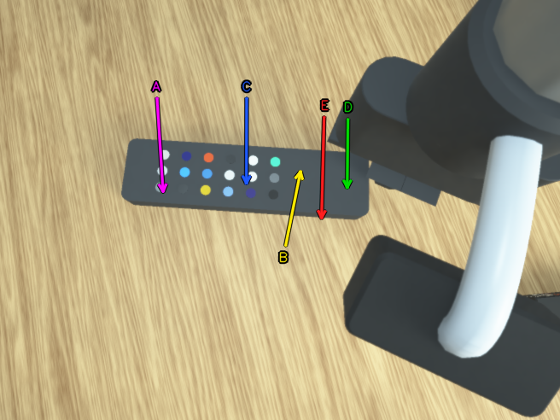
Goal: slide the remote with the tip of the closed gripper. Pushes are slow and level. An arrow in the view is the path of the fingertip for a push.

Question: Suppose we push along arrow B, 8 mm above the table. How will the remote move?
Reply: It slides, and turns counterclockwise by about 25° (seen from above).
